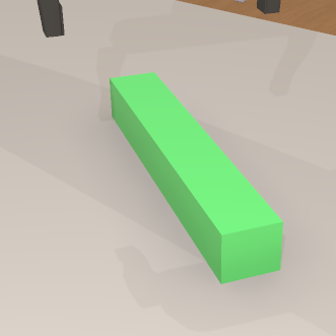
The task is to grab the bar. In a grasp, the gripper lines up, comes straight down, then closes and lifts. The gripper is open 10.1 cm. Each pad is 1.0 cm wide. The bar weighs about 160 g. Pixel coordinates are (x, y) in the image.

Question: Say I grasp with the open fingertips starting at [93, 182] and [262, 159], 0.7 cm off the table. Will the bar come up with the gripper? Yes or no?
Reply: Yes
